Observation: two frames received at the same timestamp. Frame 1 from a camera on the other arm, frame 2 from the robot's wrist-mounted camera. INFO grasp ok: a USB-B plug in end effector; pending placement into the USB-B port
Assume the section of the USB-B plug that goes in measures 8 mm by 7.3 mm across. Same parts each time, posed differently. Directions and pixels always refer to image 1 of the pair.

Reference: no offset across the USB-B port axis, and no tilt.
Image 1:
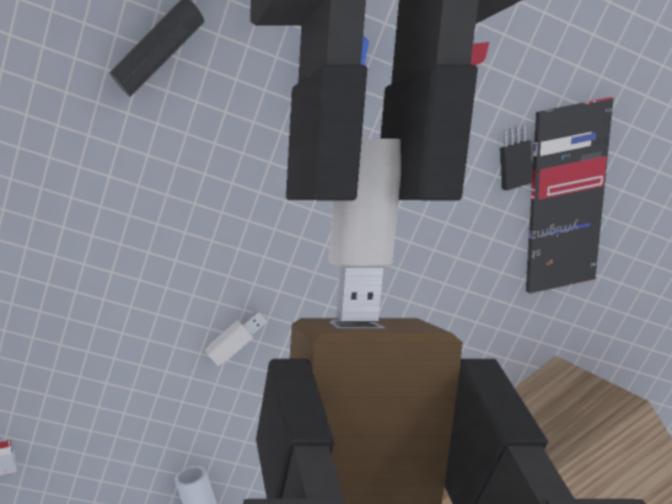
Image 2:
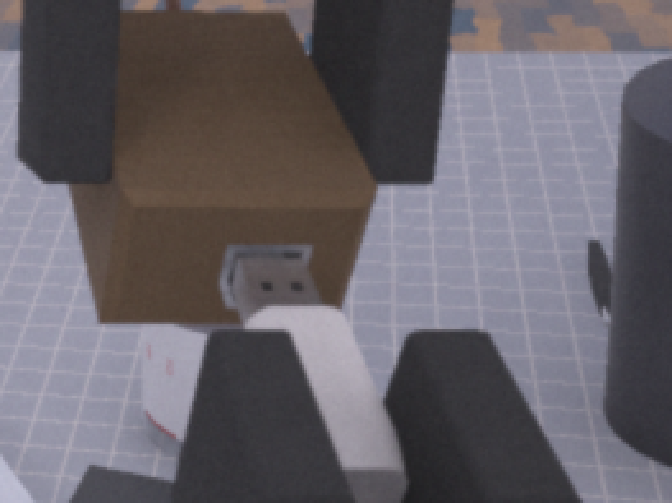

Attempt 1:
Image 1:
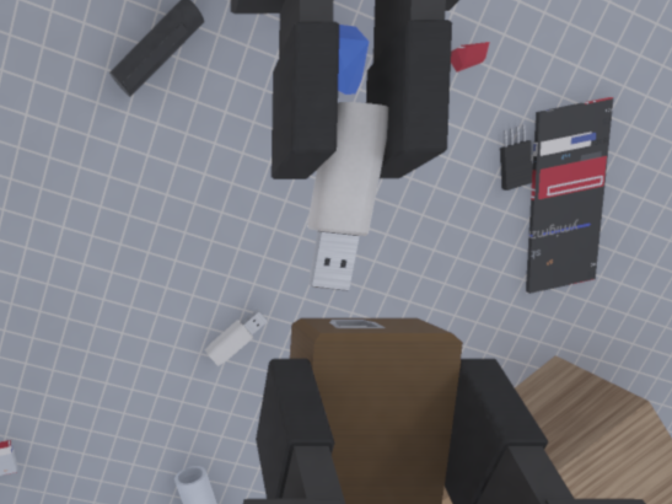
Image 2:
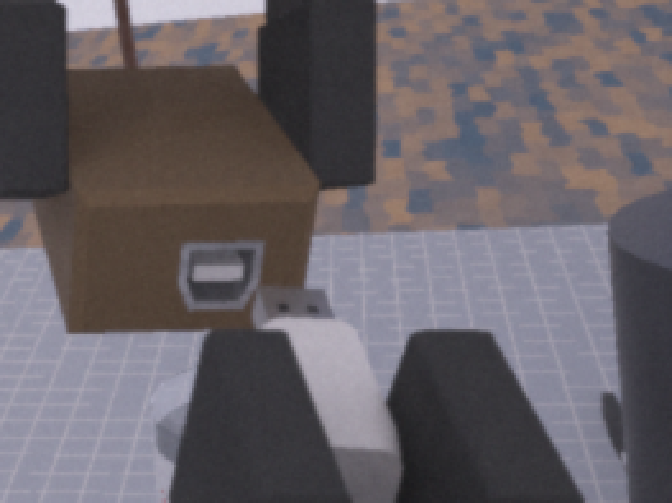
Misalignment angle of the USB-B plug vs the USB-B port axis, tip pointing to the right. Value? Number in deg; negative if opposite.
-6
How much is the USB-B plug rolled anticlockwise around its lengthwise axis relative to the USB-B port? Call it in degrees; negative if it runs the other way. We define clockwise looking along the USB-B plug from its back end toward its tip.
-2
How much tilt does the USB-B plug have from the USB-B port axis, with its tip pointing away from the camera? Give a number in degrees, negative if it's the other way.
-2
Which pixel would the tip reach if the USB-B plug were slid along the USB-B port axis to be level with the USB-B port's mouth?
(323, 322)
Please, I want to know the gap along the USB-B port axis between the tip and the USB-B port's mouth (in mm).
8 mm

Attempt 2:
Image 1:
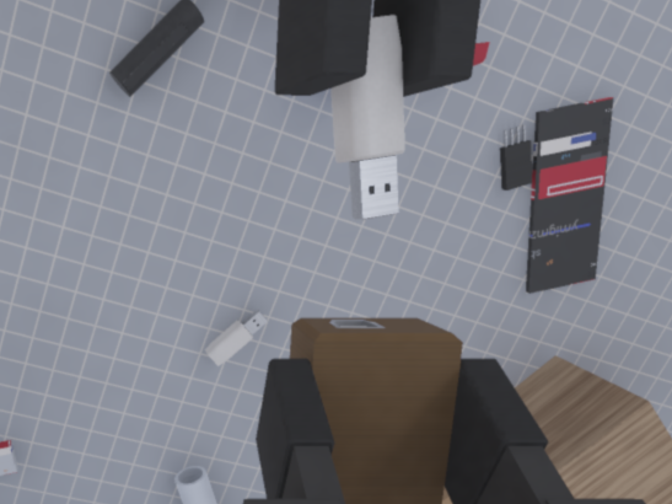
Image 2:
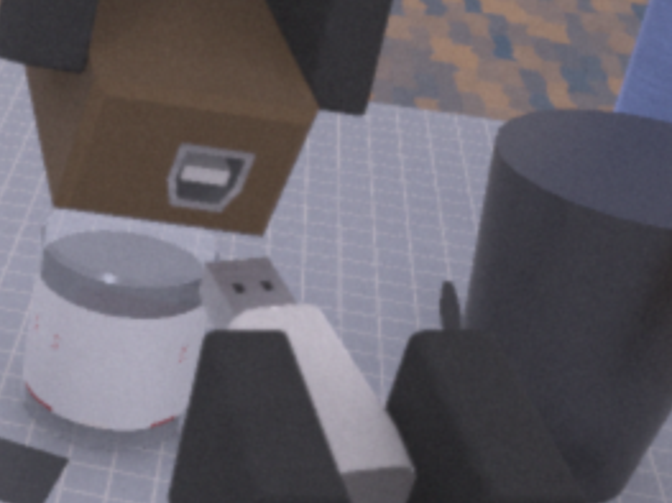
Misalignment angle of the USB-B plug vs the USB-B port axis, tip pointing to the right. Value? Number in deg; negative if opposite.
8
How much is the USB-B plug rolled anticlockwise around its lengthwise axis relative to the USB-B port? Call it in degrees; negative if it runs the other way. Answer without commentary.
9
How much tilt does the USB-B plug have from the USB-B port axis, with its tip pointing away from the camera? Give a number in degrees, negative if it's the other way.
4
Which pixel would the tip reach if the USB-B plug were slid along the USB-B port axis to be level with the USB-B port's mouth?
(362, 323)
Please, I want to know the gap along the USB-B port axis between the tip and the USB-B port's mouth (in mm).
23 mm

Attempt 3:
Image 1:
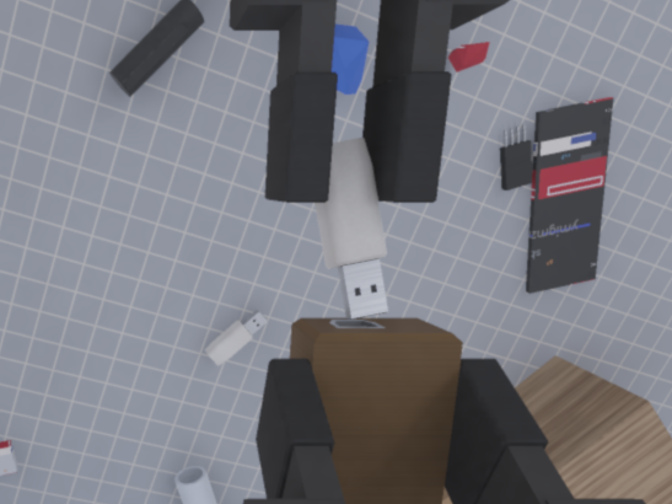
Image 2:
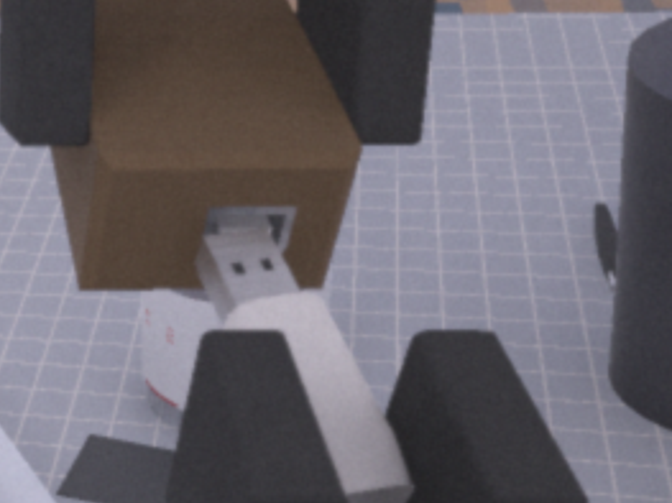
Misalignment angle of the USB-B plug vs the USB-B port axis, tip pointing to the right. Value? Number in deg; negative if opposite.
14
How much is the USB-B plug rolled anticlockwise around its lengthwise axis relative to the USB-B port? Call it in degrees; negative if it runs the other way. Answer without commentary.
-1
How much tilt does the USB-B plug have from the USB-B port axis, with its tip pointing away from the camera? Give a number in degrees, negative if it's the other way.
-7
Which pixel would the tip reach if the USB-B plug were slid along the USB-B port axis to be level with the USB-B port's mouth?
(364, 323)
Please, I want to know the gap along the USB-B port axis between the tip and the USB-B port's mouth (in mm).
2 mm
